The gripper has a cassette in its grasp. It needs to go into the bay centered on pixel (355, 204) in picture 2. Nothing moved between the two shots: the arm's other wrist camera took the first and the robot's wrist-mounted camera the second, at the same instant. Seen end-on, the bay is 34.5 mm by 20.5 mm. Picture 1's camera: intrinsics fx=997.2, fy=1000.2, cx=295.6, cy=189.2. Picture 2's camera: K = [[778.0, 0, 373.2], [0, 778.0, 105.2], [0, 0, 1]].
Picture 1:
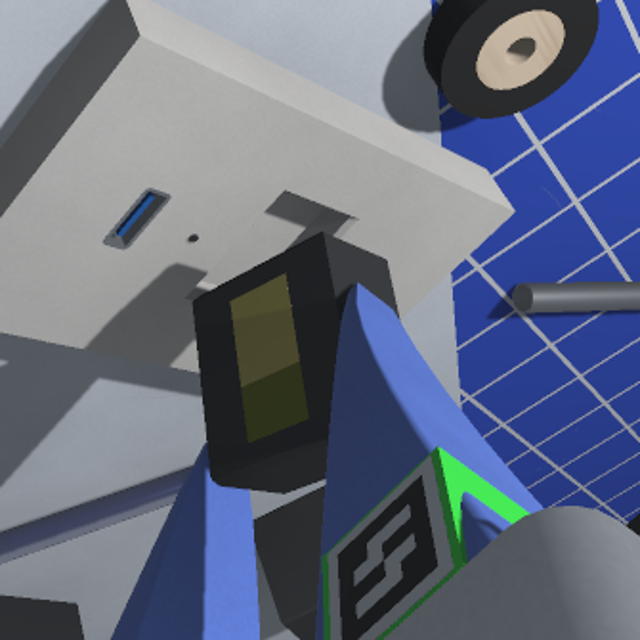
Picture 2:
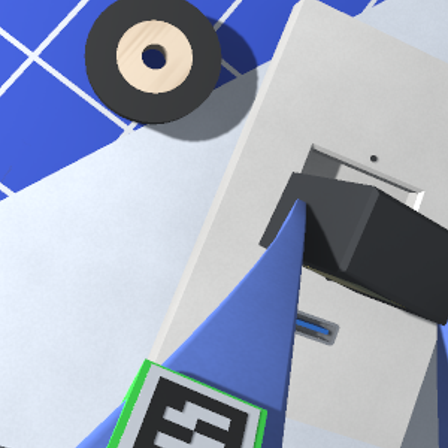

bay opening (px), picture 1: (269, 261)
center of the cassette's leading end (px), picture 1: (287, 275)
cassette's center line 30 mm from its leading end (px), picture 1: (312, 426)
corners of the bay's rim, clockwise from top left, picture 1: (285, 195), (352, 221), (255, 320), (186, 302)
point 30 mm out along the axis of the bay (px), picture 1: (317, 373)
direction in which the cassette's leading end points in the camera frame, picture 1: [-0.15, -0.86, 0.50]
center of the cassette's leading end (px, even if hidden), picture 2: (324, 233)
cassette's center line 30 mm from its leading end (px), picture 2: (394, 254)
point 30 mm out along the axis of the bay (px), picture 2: (394, 208)
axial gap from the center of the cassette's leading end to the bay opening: 16.7 mm
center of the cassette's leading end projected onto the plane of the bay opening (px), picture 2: (307, 229)
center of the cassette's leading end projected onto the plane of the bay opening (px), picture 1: (261, 215)
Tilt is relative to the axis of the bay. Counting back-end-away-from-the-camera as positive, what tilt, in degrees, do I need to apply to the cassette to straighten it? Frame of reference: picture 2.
-16.8 degrees
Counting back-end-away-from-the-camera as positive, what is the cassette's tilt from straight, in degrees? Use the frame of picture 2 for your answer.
16.8 degrees
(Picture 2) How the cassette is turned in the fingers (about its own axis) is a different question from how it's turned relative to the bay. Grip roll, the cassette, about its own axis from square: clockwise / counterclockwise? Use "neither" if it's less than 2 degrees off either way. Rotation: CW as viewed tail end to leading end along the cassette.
neither
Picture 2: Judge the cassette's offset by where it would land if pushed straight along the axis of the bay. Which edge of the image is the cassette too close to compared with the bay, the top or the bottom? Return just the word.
bottom
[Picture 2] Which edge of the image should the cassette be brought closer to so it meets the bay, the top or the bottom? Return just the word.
top
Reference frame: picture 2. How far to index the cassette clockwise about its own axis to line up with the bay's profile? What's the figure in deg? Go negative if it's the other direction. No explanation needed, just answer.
-4.4
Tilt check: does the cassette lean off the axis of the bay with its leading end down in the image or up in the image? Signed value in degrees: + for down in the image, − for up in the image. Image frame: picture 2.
-2.4
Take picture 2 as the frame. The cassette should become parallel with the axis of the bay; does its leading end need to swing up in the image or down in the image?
down
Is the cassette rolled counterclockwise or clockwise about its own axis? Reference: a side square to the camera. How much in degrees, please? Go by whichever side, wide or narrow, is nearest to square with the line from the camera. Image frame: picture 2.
clockwise, 9.7 degrees
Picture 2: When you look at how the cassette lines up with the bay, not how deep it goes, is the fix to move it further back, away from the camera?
Yes
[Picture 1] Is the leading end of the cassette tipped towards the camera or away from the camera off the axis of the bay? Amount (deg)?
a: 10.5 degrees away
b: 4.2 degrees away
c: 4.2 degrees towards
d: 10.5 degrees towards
d
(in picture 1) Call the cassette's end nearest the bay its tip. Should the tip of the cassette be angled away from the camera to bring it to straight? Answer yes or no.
yes
